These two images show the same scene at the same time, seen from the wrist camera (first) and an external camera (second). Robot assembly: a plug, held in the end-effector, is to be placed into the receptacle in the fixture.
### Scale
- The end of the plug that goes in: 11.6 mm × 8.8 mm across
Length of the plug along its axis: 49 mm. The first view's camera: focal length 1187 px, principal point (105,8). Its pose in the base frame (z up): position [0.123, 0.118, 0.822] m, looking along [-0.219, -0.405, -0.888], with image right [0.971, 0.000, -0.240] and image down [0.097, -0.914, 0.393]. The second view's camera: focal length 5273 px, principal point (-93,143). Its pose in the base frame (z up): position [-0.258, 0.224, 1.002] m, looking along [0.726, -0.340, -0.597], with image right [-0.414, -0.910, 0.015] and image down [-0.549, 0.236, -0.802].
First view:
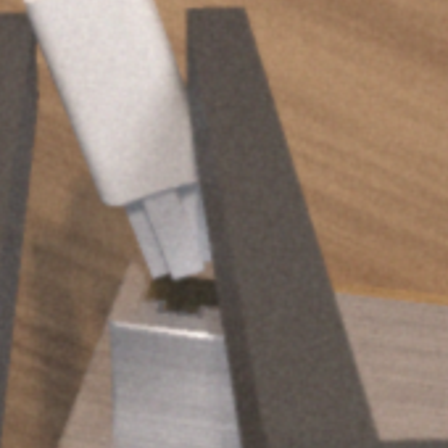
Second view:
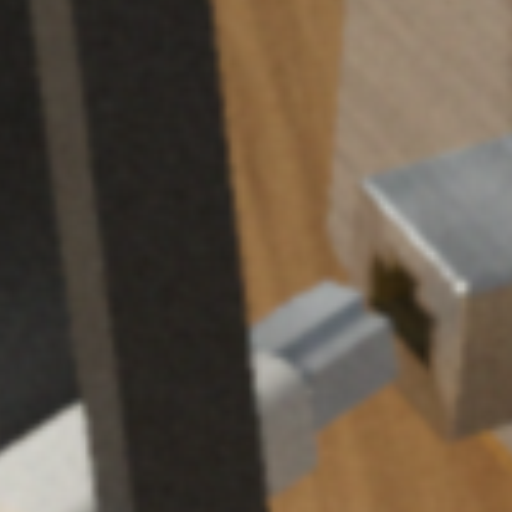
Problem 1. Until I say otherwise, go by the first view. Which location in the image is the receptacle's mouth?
(186,289)
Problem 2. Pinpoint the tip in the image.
(187,256)
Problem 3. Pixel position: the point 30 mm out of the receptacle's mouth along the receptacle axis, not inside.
(186,123)
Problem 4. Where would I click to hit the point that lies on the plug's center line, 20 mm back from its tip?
(145,147)
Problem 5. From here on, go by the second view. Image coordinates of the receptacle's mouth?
(401,312)
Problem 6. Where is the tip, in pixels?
(352,333)
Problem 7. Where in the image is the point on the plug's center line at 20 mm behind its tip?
(219,422)
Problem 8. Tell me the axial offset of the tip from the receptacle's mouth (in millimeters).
5.7
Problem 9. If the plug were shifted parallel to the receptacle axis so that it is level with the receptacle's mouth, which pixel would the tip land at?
(400,318)
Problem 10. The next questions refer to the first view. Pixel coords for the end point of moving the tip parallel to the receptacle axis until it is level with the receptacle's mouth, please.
(188,286)
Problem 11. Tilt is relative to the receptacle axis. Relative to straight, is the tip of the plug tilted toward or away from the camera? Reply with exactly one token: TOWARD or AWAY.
TOWARD
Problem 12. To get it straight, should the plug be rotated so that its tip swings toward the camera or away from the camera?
Away from the camera
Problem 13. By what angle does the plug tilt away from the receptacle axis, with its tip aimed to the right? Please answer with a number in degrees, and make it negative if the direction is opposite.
18
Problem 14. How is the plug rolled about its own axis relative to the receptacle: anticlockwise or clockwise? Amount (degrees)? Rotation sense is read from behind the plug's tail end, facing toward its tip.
14° anticlockwise
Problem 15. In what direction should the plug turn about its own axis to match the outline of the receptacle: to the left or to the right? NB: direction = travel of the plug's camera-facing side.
Left
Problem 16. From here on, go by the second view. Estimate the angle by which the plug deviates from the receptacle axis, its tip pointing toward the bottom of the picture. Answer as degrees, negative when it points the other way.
-13
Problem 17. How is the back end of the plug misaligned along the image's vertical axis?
Tilted down
